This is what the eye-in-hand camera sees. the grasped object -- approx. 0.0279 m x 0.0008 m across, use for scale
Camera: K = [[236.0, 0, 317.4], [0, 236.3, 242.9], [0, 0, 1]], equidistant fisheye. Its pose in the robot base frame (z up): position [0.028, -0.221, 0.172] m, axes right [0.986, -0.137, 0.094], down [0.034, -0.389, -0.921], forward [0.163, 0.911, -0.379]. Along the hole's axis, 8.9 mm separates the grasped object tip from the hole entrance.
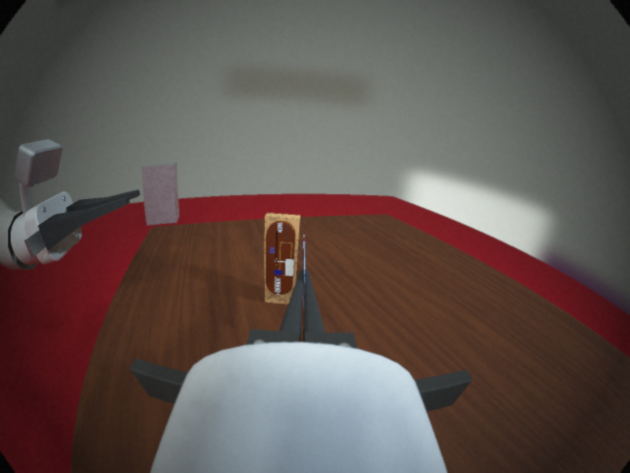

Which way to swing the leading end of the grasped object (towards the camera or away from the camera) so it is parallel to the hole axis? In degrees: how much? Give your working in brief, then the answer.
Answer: If it were straight, the grasped object would be seen about 24° from end-on
It's seen about 32° from end-on
Its tail end leans 32 - 24 = 8° away from the camera, so its leading end points towards the camera
=> Away, 8 degrees
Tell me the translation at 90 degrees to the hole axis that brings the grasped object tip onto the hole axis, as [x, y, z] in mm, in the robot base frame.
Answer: [-21.1, 2.2, -3.5]
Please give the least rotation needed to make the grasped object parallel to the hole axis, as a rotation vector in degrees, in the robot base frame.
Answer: [-8, 1, -2]
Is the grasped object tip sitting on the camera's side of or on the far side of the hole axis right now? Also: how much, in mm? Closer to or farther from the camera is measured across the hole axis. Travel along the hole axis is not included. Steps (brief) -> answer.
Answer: Leading end at (303, 250), hole at (276, 248)
Gap along the axis ≈ 8.9 mm
Pushed straight in, it lands at (303, 246)
Its miss has a component of 7.2 px towards the camera
Scale that way ≈ 1.17 px/mm
Offset = 7.2 / 1.17 = 6.2 mm
=> Camera's side, 6.2 mm
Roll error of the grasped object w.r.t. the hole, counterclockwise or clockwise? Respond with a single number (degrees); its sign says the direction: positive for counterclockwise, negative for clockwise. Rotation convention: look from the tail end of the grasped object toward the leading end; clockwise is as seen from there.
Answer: 2
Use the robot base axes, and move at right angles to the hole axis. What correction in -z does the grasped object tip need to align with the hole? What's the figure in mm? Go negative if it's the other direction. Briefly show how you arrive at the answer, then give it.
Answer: Move right ≈ -20.6 mm, along [0.99, -0.10, -0.13]
Move away from the camera ≈ 6.1 mm, along [-0.13, 0.01, -0.99]
z: -20.6 × -0.13 + 6.1 × -0.99 = -3.4 mm
=> 3.4
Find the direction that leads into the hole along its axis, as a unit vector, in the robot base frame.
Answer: [0.11, 0.99, 0.00]
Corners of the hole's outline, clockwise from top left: (275, 230), (278, 231), (277, 264), (275, 264)
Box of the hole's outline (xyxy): [275, 230, 278, 264]
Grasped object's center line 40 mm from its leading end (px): (304, 286)
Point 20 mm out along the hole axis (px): (272, 259)
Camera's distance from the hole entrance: 18.6 cm
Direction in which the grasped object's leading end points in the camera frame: [-0.06, -0.51, 0.86]
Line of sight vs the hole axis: 25 degrees
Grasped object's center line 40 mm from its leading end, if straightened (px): (301, 278)
